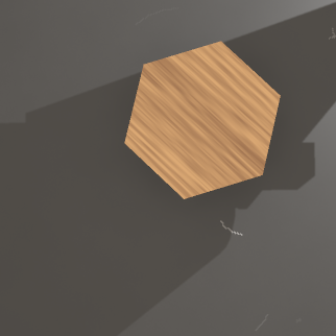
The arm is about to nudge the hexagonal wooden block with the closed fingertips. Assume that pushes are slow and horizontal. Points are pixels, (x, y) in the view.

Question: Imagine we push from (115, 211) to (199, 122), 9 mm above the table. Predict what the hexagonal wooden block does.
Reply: It slides along with almost no turn.
